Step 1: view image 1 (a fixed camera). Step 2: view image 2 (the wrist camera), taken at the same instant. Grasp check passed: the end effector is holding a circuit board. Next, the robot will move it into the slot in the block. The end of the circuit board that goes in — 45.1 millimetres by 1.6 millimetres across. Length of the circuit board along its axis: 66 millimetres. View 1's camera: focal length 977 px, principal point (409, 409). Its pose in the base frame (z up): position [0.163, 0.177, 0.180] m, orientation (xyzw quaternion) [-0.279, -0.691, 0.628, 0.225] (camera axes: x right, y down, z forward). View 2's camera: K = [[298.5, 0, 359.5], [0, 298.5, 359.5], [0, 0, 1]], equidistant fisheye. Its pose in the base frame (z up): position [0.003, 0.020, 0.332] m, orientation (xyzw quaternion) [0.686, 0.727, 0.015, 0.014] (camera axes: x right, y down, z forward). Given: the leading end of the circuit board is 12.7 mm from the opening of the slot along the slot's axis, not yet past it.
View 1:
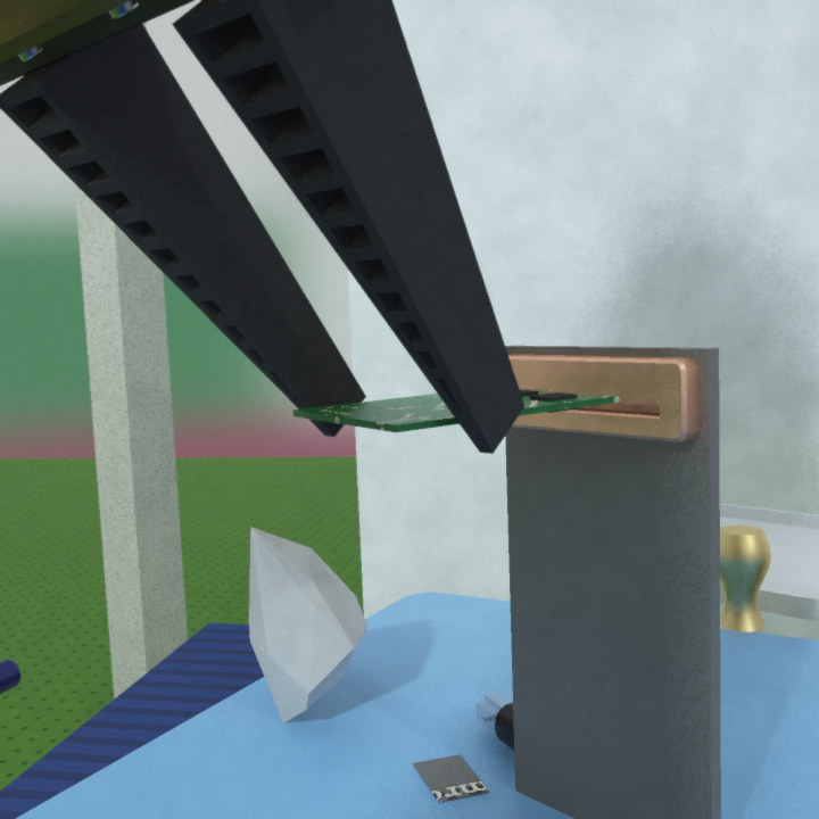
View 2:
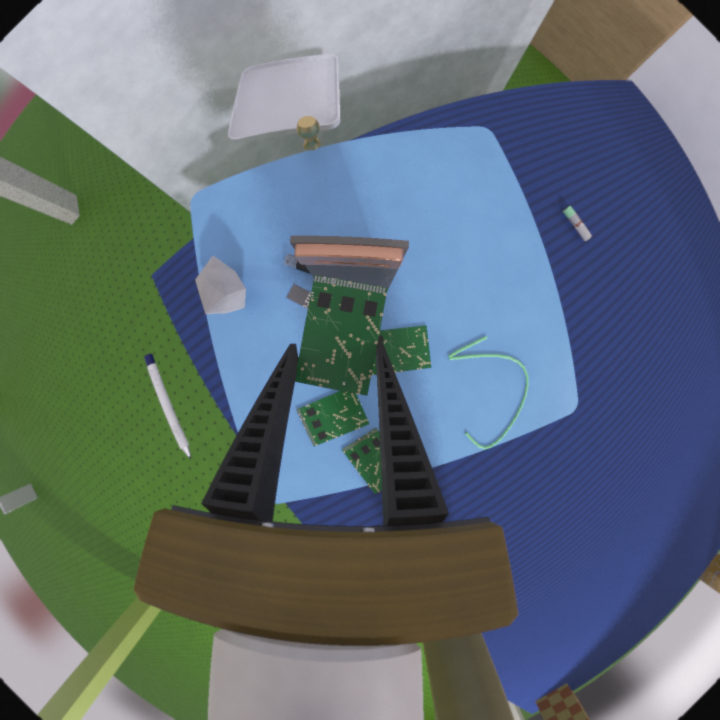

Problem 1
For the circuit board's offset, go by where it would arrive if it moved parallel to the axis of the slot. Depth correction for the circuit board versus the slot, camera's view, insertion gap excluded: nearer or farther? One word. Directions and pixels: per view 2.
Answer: farther
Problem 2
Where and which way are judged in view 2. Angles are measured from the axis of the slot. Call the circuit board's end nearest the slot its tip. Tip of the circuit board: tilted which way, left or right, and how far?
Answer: 7° to the right
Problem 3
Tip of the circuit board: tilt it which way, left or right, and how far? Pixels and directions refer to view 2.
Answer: 7° to the left
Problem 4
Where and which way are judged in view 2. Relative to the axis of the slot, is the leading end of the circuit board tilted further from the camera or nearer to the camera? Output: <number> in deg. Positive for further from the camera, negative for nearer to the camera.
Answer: -1
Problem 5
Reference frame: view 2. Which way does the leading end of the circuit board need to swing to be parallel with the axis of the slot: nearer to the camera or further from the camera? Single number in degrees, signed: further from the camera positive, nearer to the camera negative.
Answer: +1
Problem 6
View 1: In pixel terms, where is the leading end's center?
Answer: (556, 393)
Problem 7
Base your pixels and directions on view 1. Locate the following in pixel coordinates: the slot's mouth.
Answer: (585, 406)
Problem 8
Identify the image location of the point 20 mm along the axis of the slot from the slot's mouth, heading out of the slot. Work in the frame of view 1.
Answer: (537, 414)
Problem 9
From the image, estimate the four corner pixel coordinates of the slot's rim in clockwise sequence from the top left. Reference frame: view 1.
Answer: (521, 397), (657, 406), (657, 416), (522, 406)
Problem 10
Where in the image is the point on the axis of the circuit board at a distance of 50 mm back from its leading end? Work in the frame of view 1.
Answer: (398, 413)
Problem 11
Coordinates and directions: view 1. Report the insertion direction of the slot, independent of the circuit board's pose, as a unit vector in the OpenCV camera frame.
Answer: [0.74, -0.10, 0.66]
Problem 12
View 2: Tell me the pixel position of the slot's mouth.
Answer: (351, 263)
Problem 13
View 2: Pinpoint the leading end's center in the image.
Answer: (351, 281)
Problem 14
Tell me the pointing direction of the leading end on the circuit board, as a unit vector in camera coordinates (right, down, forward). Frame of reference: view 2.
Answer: [0.18, -0.98, -0.05]
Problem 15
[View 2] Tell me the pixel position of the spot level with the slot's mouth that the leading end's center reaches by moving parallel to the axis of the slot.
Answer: (352, 261)
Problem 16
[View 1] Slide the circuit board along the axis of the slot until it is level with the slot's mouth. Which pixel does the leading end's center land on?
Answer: (586, 389)
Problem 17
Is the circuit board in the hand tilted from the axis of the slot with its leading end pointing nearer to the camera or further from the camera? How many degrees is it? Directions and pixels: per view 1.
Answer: nearer, 7 degrees
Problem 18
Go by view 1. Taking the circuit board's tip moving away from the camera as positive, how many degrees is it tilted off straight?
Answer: -7°
